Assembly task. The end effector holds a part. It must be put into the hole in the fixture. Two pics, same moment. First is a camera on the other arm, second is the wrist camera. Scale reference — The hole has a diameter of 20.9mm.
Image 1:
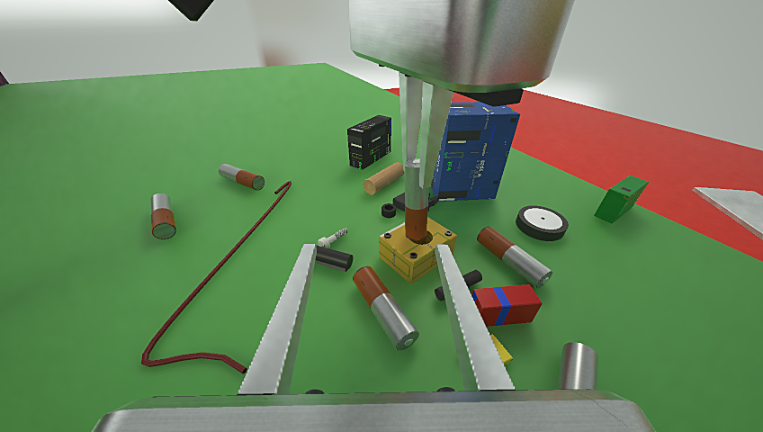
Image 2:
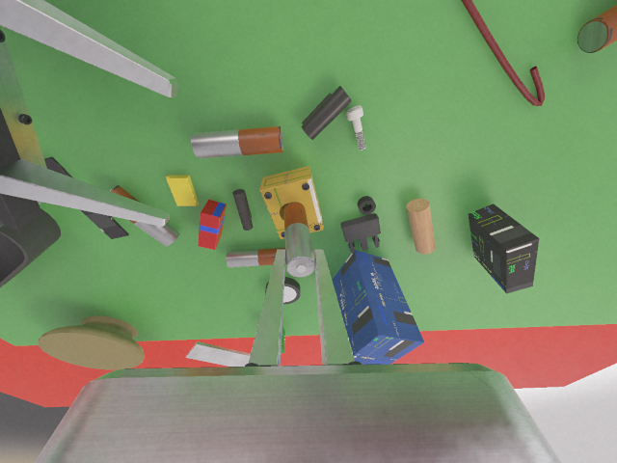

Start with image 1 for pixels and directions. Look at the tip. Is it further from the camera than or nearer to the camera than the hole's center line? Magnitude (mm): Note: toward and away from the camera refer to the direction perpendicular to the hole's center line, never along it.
further, 0.6 mm
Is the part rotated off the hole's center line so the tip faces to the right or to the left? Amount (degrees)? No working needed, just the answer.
right, 4°
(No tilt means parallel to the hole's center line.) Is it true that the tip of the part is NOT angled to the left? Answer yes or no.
yes
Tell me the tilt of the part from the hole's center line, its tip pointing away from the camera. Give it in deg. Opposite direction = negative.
-3
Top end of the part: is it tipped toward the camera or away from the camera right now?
away
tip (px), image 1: (415, 234)
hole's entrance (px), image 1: (420, 236)
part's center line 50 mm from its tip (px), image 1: (417, 181)
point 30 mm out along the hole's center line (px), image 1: (423, 207)
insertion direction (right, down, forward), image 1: [-0.01, 0.79, 0.61]
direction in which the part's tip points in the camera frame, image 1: [0.05, 0.83, 0.56]
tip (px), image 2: (294, 211)
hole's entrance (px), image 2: (291, 213)
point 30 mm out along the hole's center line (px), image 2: (290, 235)
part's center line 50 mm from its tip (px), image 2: (299, 251)
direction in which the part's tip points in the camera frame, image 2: [-0.10, -0.61, 0.79]
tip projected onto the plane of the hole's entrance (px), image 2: (294, 210)
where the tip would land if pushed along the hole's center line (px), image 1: (415, 235)
